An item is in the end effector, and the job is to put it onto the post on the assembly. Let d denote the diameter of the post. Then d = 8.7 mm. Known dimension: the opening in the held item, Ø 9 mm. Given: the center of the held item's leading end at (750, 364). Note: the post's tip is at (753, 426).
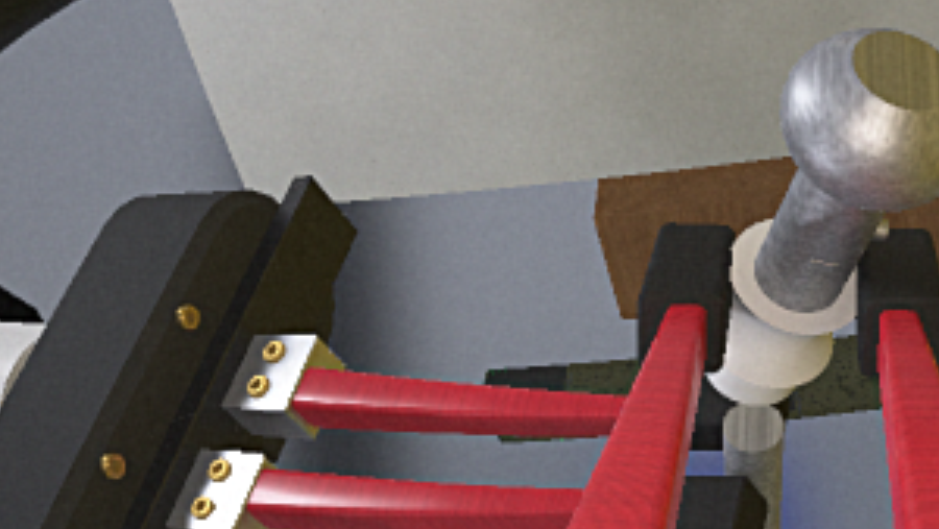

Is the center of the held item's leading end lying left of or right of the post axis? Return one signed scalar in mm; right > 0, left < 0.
0

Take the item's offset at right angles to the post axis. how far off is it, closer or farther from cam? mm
closer, 2 mm

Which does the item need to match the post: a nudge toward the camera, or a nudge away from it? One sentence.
It needs a nudge away from the camera.

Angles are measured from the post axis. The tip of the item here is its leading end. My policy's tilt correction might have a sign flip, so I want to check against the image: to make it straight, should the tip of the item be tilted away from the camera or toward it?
The tip should be tilted toward the camera.

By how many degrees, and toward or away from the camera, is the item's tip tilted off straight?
2 degrees, away from the camera.
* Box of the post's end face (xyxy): [722, 401, 783, 452]
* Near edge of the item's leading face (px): (750, 406)

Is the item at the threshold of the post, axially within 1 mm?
No
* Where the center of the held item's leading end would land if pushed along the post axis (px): (750, 438)
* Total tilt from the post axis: 16°
